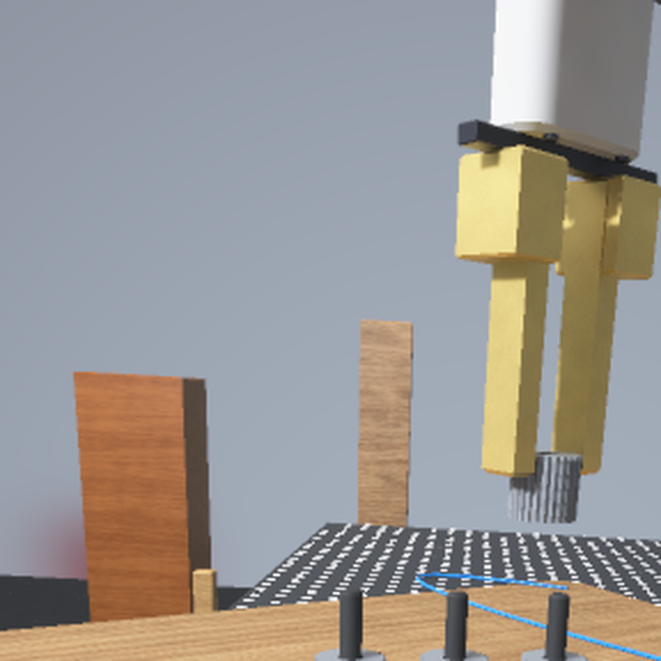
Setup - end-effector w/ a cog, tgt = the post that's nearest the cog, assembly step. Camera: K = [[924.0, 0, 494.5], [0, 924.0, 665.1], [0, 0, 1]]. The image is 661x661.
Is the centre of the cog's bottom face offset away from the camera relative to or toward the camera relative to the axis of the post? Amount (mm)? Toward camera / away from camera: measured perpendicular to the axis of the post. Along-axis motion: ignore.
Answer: Hard to tell from this view: somewhere between 2.0 mm away and 19.0 mm away. I'd look again from closer, or from another side.
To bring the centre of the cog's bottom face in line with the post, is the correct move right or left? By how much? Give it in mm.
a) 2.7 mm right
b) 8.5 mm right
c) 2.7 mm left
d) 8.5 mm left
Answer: b
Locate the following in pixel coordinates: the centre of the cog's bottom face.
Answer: (542, 517)
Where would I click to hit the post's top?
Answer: (559, 594)
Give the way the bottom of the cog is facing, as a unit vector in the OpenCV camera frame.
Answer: [-0.06, 0.95, 0.31]
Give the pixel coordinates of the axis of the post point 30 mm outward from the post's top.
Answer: (566, 511)
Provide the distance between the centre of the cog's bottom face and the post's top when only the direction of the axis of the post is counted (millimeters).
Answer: 26.0 mm
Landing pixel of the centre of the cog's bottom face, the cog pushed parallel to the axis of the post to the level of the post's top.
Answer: (537, 587)
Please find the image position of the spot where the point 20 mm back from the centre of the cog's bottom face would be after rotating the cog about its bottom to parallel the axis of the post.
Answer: (545, 462)
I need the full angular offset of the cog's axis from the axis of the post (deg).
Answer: 1 degree
